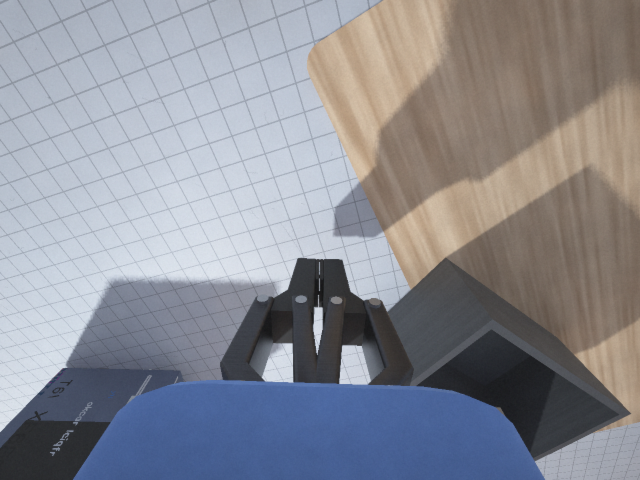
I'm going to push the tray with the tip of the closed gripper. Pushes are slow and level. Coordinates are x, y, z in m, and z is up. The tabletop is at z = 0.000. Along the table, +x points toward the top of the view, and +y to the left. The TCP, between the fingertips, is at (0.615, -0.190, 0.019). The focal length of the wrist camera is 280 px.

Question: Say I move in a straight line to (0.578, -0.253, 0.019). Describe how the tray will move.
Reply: It slides along with almost no turn.

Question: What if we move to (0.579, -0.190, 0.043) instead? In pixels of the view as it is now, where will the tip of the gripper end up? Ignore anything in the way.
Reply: (318, 355)

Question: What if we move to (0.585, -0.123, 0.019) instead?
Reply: (205, 314)
